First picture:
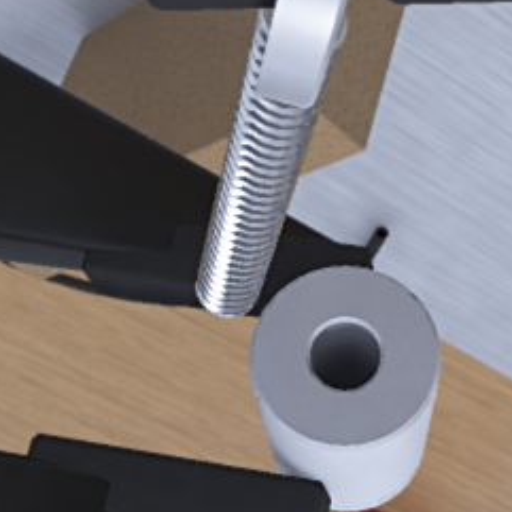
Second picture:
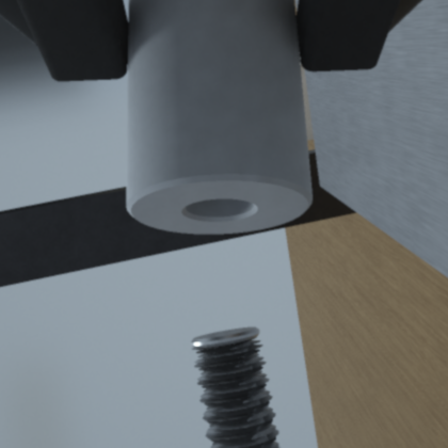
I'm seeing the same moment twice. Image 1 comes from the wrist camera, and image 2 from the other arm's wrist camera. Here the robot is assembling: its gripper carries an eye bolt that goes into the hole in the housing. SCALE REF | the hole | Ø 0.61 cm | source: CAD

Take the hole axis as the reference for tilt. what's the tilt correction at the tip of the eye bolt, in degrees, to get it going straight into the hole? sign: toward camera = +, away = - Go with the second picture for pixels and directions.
-11°

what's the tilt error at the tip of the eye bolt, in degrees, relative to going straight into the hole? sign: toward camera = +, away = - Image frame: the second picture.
+11°

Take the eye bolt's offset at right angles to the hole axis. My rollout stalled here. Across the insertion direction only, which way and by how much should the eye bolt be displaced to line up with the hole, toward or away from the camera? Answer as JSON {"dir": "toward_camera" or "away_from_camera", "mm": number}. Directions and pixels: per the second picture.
{"dir": "away_from_camera", "mm": 9.1}

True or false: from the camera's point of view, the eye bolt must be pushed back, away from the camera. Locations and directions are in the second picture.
True

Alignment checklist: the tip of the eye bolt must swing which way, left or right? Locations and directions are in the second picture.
right
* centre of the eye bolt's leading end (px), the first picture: (227, 289)
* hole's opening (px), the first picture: (345, 354)
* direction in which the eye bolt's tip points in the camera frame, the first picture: [-0.20, 0.48, 0.85]
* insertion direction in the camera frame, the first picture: [0.01, 0.40, 0.92]
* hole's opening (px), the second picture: (219, 210)
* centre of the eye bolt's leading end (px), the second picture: (224, 332)
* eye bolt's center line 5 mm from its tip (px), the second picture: (237, 407)
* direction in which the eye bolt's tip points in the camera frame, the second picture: [-0.17, -0.97, 0.15]
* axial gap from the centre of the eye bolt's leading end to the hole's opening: 11.6 mm
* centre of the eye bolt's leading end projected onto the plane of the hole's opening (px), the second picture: (218, 174)
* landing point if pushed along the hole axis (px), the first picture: (240, 335)

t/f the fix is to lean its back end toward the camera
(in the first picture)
true

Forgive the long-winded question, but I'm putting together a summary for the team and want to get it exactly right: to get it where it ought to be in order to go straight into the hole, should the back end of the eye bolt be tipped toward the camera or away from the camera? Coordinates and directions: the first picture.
Toward
